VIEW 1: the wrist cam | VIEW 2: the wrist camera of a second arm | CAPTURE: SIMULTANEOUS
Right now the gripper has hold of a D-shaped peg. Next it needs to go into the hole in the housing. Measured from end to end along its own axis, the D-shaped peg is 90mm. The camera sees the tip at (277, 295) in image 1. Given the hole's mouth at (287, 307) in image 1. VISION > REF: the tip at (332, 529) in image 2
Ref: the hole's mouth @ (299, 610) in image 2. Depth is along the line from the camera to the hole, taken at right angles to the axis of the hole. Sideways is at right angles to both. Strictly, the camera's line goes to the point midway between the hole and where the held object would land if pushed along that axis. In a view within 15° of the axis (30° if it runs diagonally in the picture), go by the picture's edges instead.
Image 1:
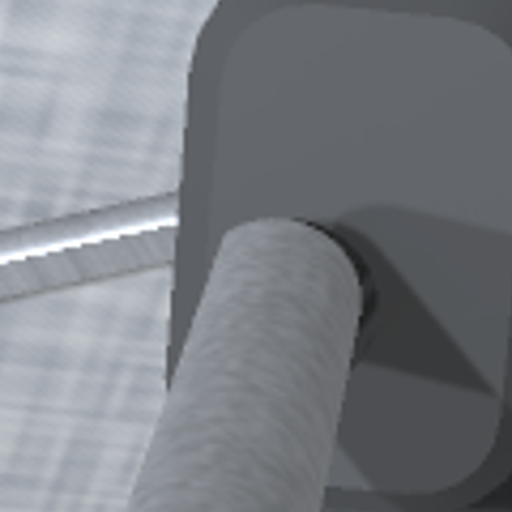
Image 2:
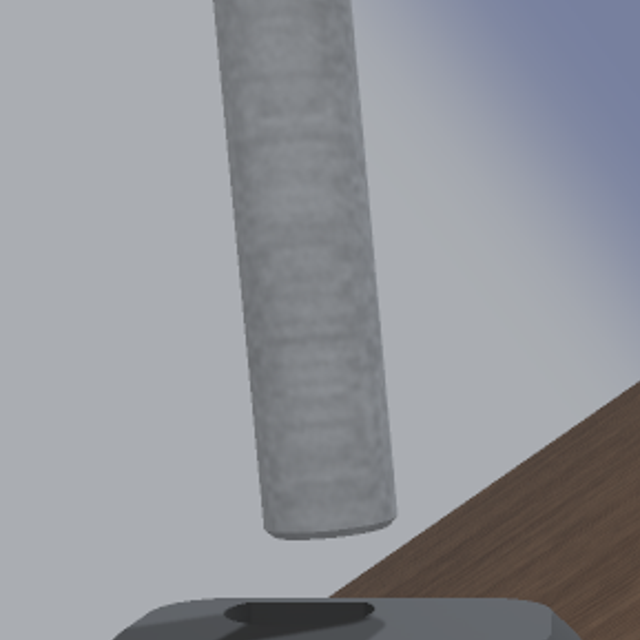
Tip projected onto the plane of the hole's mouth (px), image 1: (287, 268)
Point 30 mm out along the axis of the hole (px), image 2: (295, 250)
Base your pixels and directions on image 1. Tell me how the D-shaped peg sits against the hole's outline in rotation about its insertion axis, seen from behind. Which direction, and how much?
Counterclockwise, 7.3 degrees
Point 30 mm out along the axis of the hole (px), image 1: (237, 447)
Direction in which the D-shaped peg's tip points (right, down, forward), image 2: [0.08, 0.99, 0.07]
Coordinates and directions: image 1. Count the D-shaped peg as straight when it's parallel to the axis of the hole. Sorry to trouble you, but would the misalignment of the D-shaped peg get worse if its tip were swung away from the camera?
No
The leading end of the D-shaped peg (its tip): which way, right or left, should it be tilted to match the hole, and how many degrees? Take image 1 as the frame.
Right, 1.6°
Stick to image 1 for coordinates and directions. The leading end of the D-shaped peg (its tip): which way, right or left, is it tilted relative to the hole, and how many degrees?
Left, 1.6°
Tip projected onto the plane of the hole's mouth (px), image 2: (332, 610)
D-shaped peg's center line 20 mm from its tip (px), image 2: (309, 290)
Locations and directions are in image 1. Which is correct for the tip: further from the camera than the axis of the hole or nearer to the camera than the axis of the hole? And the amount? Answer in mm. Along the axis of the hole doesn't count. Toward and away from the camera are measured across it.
2.6 mm nearer
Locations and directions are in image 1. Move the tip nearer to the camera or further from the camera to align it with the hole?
Further
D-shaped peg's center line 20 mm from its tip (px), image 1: (244, 412)
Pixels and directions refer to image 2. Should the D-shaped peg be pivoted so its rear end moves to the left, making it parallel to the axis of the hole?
No
